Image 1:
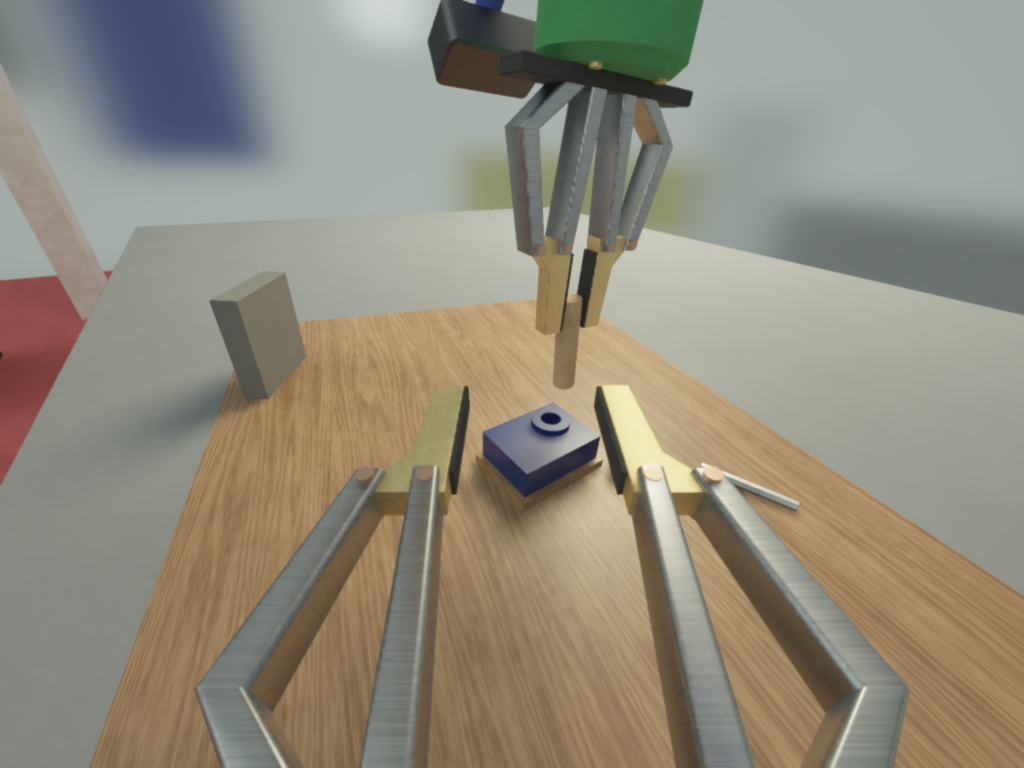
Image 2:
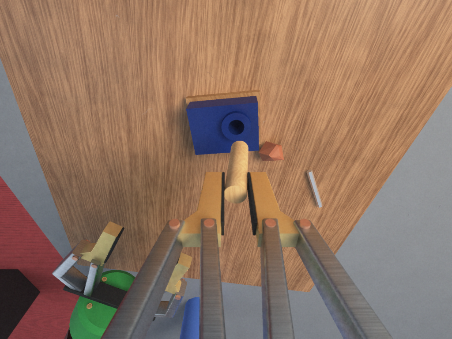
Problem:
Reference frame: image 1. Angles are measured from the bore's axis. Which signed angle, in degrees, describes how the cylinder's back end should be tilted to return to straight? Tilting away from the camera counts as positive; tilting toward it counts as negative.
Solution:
+2°
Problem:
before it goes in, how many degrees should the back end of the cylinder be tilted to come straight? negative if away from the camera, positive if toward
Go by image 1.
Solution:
-2°
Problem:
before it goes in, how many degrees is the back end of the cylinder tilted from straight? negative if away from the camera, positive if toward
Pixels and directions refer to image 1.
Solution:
+2°
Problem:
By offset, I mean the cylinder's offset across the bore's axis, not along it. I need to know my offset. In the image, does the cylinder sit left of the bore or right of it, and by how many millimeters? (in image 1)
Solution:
Right of it, 4.9 mm
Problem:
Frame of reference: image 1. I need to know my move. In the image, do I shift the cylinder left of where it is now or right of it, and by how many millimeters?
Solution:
Left of it, 4.9 mm
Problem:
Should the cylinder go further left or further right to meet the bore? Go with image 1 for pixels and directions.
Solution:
left
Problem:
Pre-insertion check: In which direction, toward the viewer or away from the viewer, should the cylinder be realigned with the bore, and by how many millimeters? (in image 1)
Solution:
Away from the viewer, 1.7 mm
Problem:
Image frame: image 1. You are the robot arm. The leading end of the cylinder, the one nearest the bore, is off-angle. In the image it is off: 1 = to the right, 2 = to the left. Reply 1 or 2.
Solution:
1
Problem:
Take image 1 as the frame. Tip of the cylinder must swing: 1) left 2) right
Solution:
1
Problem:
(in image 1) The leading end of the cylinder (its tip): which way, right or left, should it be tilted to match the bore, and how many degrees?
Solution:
Left, 3°
